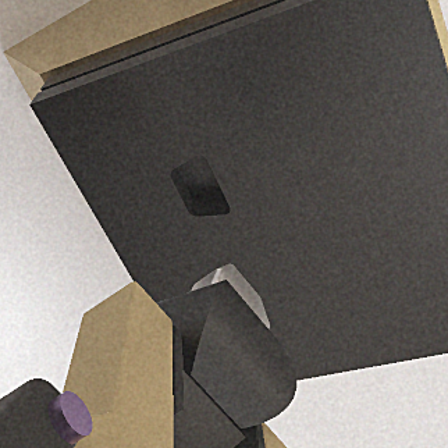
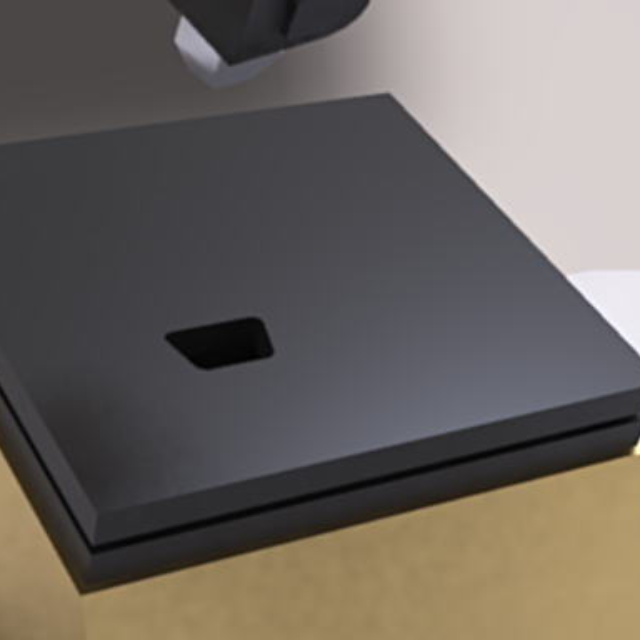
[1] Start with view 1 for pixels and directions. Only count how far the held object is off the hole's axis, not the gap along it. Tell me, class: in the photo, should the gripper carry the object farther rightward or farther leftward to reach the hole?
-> It should carry it farther leftward.
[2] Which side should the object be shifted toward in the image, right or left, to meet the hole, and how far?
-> Left, 11.1 mm
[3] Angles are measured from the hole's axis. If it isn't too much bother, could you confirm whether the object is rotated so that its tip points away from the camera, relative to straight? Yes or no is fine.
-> No
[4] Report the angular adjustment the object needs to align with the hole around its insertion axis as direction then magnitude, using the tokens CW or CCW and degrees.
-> CW 13
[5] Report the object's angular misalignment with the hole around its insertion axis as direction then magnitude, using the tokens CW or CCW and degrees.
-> CCW 13
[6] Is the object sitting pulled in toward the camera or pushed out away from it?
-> Pulled in toward the camera, 7.2 mm.
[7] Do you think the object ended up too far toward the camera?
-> Yes
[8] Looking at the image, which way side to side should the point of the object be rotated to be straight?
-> Left
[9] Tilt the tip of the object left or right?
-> Left
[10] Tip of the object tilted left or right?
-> Right
